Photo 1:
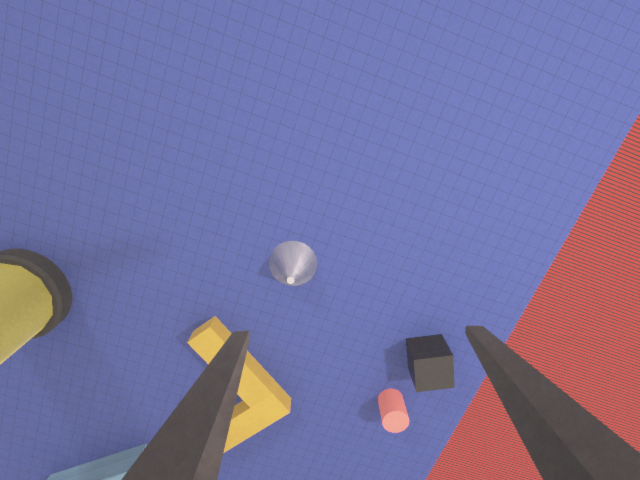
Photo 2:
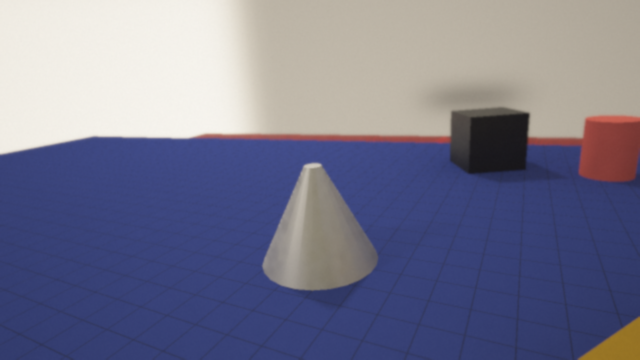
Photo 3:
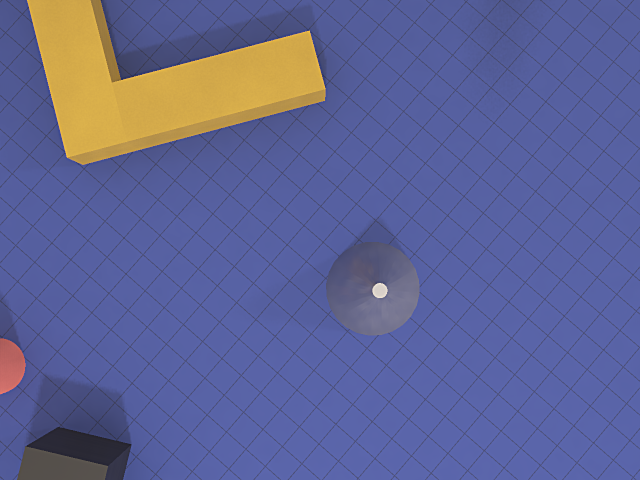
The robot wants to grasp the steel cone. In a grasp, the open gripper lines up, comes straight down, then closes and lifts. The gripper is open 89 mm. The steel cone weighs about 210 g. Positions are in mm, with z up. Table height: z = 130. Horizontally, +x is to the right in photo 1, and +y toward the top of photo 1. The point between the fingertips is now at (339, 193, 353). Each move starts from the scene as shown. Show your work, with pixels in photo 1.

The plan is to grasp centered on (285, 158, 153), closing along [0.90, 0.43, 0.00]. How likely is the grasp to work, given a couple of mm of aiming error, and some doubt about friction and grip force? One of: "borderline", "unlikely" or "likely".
Open fingertips: (233, 266) and (321, 226)
Their height above the table: 23 mm
Way in: clear.
Between the pads: nothing. They close 15 mm to the side of it.
Answer: unlikely

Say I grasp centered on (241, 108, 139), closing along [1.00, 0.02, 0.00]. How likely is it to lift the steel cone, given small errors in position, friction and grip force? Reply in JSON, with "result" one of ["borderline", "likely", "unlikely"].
Open fingertips: (188, 291) and (279, 289)
Their height above the table: 9 mm
Way in: clear.
Between the pads: nothing. They close 8 mm to the side of it.
Answer: {"result": "unlikely"}
